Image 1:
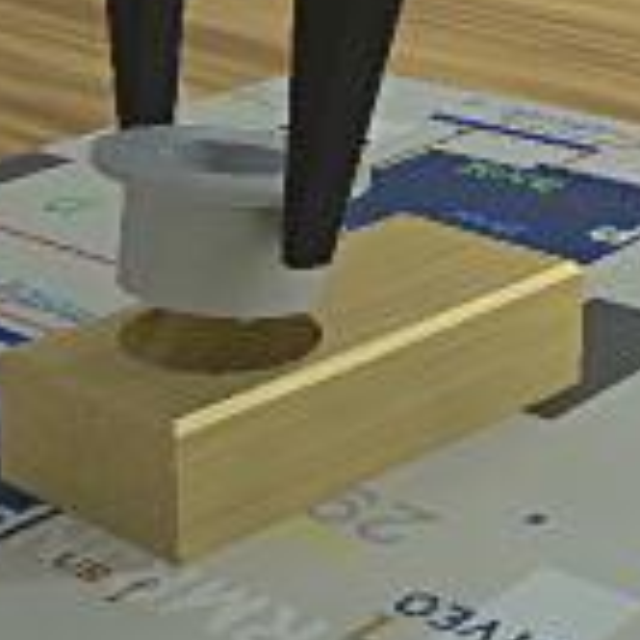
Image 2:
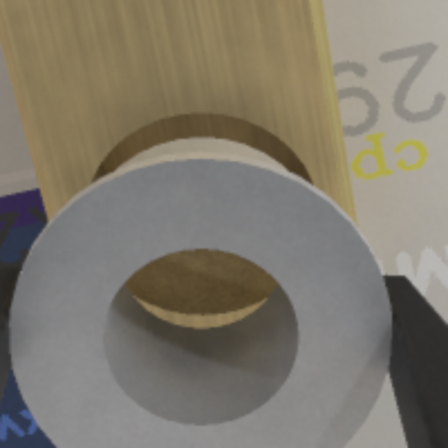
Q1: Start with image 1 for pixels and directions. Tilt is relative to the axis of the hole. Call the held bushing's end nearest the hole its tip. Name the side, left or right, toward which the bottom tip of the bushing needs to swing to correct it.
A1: right
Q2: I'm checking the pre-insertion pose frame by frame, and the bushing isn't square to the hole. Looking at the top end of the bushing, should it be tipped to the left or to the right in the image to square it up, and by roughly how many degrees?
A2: To the left, about 6.3°
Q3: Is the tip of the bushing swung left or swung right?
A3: It's swung left.
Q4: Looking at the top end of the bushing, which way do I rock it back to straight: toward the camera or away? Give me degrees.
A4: Toward the camera, 3.3°
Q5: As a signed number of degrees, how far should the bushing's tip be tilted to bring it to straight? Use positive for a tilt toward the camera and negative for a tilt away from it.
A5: -3.3°
